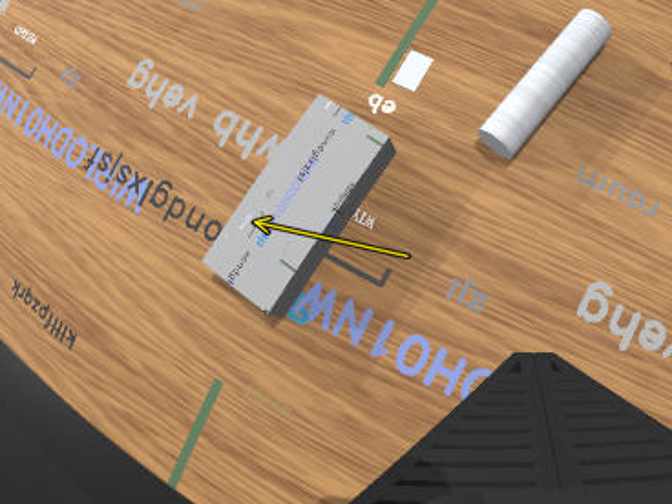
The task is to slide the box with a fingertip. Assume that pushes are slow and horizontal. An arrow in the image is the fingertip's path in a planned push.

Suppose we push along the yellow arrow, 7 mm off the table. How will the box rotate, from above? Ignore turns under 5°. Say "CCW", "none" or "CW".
CW

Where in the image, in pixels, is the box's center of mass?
[299, 205]

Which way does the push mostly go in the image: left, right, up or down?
left
